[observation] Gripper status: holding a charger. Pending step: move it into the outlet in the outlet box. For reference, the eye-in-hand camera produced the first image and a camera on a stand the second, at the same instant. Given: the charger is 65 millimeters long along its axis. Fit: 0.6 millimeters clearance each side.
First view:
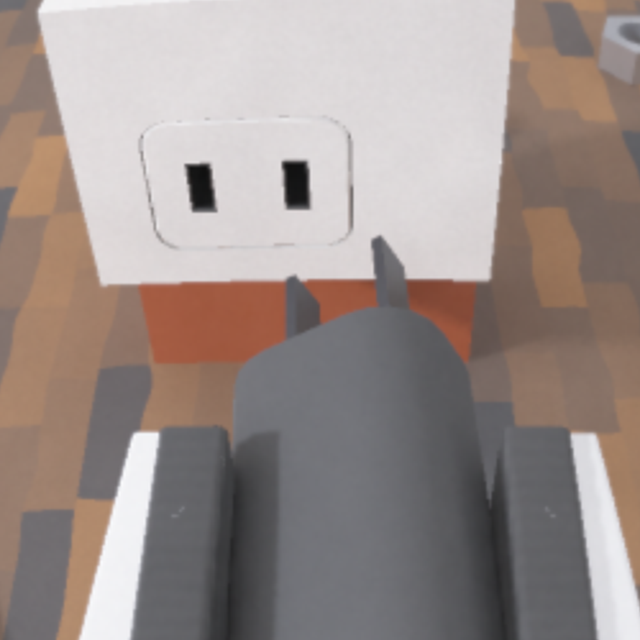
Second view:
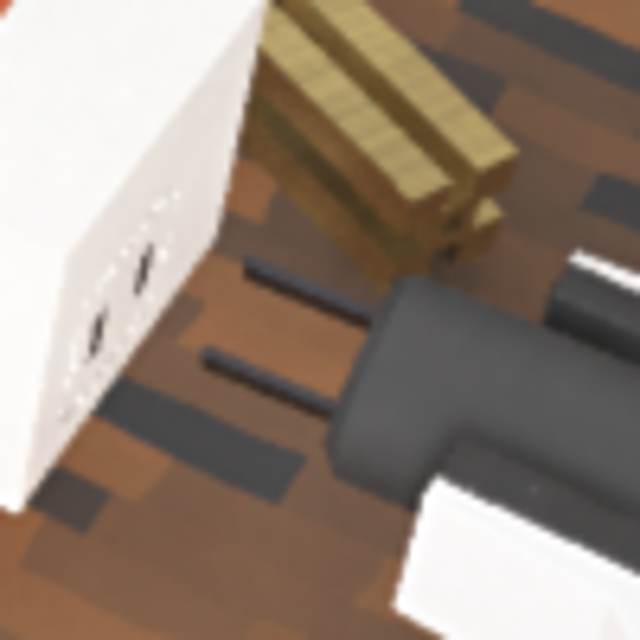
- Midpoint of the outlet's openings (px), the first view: [248, 186]
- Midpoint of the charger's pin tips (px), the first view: [344, 270]
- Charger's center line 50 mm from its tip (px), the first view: [365, 602]
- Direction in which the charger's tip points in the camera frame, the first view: [-0.01, -0.83, 0.56]
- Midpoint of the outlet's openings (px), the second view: [120, 302]
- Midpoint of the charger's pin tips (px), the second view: [223, 310]
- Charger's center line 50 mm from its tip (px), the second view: [596, 471]
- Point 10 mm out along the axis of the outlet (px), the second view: [192, 337]
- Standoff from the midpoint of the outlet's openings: 9.3 mm
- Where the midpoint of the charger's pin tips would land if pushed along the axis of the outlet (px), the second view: [157, 279]
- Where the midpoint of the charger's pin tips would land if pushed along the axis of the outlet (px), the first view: [344, 225]

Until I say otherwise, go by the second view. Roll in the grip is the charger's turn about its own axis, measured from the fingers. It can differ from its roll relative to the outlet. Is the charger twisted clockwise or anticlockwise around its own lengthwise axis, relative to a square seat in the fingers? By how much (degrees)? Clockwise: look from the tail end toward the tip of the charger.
Anticlockwise, 29 degrees

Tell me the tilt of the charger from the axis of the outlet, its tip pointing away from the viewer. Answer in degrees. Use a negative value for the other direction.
-2

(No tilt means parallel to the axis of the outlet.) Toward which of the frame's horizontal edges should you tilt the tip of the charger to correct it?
Toward the top edge

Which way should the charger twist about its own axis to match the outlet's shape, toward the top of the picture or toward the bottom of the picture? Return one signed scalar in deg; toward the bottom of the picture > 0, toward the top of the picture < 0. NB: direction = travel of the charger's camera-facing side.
-29

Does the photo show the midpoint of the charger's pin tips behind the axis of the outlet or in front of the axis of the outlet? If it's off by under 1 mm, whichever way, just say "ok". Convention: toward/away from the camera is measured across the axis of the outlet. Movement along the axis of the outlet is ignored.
Behind

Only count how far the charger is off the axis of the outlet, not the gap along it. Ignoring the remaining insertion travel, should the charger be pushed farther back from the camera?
No.

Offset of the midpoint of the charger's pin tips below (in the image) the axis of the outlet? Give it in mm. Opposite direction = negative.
-4.5

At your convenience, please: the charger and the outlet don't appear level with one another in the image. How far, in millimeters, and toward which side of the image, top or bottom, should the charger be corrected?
Toward the bottom, 4.5 mm
